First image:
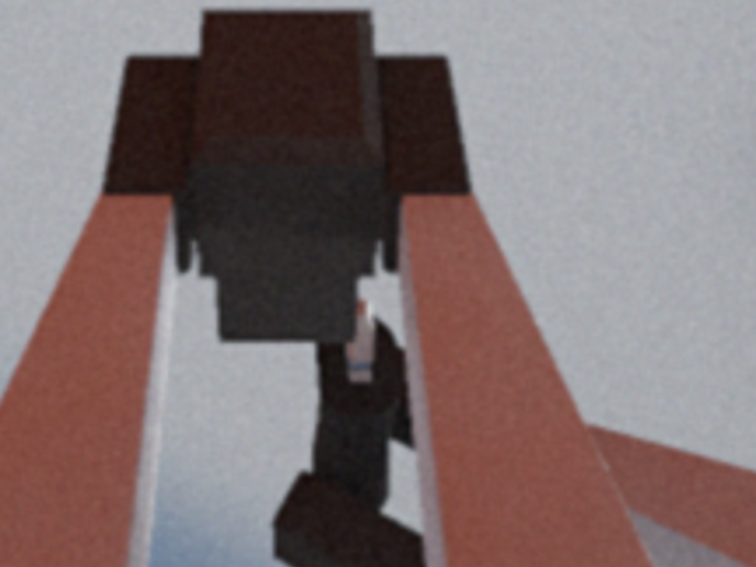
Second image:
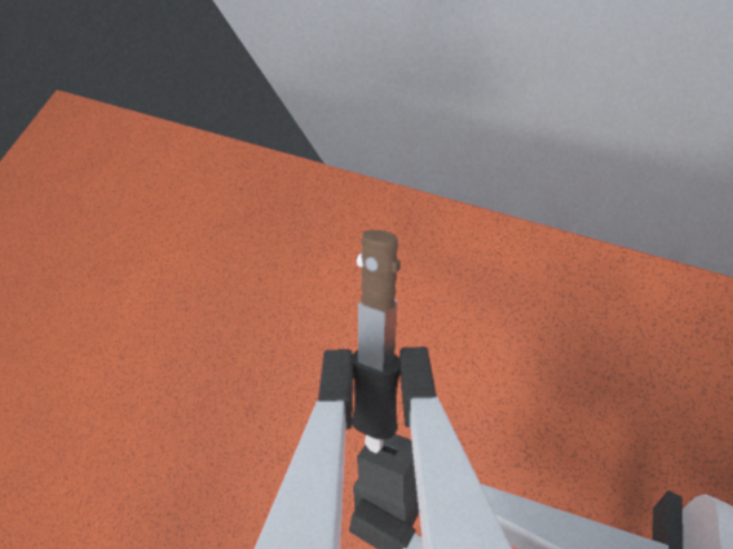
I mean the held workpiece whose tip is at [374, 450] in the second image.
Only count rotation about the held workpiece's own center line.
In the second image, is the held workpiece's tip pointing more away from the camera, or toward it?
Away
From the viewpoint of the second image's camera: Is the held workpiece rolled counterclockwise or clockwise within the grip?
Clockwise
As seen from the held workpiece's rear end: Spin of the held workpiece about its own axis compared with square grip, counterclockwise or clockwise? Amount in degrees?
Clockwise, 31°
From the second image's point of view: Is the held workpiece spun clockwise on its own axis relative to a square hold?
Yes
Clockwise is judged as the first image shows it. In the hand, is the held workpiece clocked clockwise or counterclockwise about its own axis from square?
Counterclockwise
